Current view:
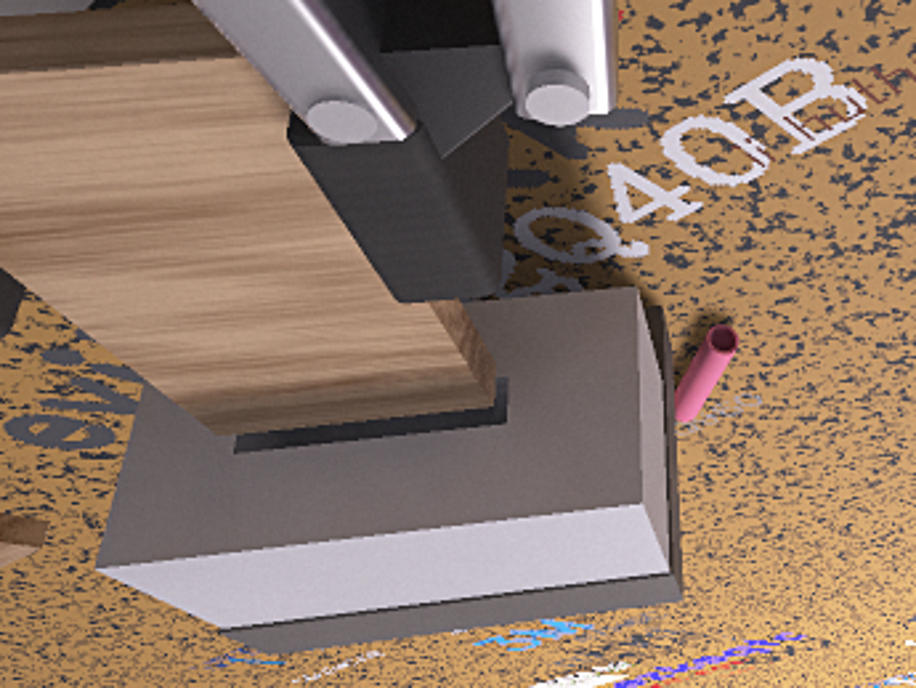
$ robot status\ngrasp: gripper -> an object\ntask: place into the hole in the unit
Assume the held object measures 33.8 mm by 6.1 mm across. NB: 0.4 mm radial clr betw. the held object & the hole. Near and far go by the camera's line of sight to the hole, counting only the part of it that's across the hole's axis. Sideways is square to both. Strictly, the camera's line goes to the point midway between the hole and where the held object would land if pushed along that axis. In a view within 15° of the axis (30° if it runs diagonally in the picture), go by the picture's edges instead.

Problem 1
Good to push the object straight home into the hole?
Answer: Yes. It's lined up and straight, so push it straight in.
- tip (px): (361, 399)
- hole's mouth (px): (374, 414)
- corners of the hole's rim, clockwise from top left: (243, 404), (509, 376), (506, 423), (232, 454)
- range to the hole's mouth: 15.0 cm
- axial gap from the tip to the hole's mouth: 4.8 mm
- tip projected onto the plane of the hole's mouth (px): (374, 414)
